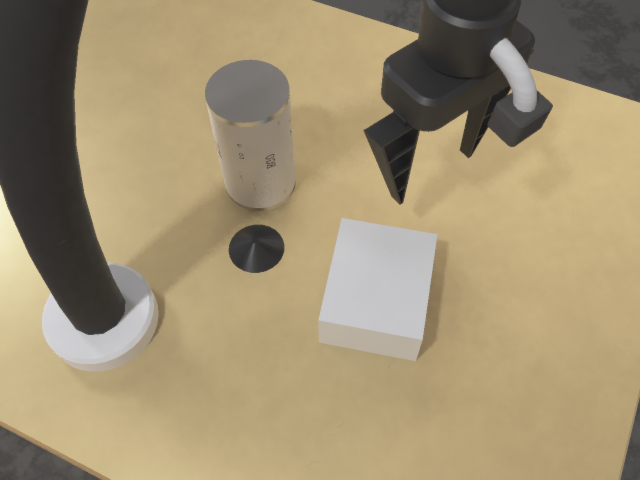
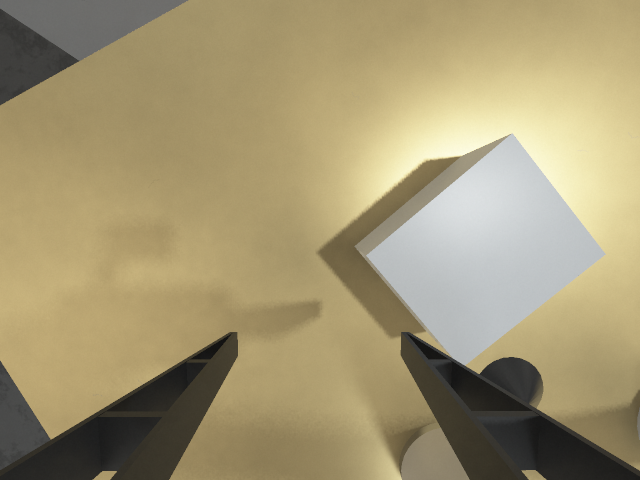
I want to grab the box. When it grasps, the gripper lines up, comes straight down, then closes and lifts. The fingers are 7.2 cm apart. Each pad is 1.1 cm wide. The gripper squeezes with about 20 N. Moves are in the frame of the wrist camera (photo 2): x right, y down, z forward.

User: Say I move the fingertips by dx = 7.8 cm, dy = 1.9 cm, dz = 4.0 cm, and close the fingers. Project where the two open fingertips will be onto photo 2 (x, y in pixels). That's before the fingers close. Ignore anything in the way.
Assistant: [389, 347] and [509, 347]

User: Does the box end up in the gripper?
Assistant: No.

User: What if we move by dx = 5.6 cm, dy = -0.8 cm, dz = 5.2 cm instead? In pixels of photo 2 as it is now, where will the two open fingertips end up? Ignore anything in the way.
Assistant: [351, 298] and [462, 298]

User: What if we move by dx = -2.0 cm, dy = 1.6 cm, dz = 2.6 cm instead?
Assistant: [216, 353] and [349, 353]

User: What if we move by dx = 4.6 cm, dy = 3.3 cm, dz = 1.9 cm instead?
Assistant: [339, 392] and [479, 391]

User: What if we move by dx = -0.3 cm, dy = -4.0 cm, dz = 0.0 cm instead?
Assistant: [231, 253] and [394, 253]

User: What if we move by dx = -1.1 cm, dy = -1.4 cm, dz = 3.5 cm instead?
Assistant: [238, 294] and [363, 294]

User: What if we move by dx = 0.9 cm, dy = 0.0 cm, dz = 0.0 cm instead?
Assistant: [259, 343] and [422, 343]

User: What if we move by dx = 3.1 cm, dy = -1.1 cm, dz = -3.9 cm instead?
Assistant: [302, 359] and [549, 359]
